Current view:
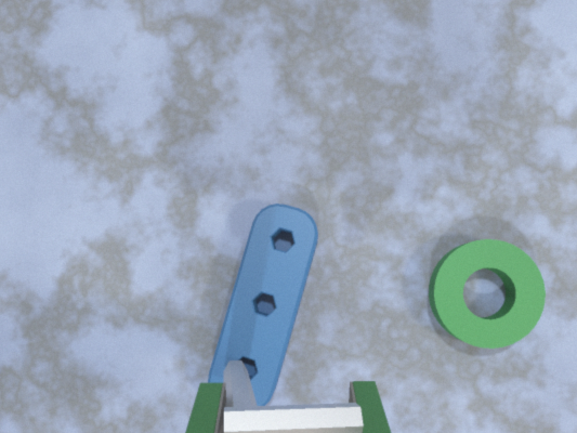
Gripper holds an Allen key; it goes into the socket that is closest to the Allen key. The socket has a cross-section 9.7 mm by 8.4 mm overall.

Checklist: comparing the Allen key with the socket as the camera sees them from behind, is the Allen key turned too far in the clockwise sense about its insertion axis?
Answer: No
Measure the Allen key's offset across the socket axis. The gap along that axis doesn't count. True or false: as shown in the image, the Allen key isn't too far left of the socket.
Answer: False
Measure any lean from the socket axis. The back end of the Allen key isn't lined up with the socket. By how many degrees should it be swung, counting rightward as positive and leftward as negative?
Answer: -11°
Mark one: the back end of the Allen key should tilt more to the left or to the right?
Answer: left
